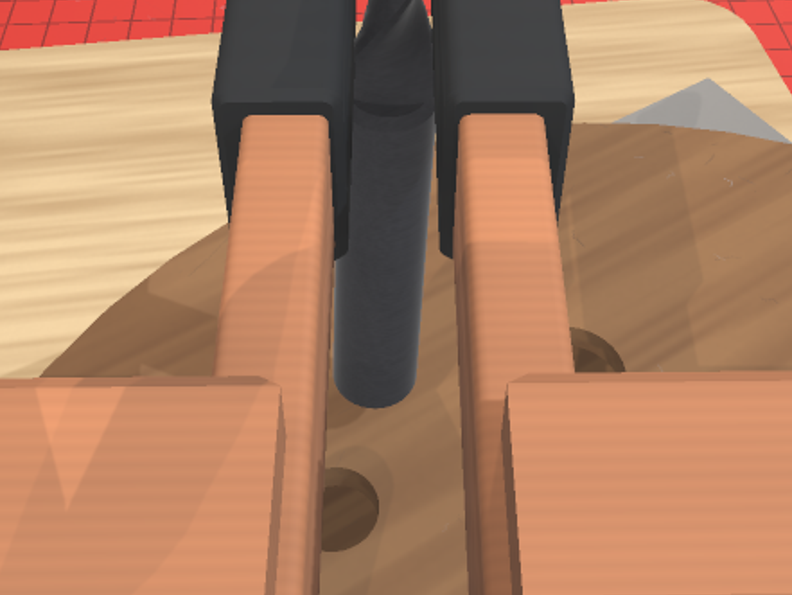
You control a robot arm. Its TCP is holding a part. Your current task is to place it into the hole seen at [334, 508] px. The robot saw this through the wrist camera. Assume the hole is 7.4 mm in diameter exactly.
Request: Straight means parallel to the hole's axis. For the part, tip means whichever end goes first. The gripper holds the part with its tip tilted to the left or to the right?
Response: The tip is tilted to the left.

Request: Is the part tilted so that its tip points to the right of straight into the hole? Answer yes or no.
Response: no

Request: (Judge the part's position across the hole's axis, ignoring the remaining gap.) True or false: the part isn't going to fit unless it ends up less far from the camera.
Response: True

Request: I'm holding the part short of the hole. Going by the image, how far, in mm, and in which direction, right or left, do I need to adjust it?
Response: 4 mm, left

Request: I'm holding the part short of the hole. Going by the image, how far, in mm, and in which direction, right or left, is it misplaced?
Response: 4 mm, right
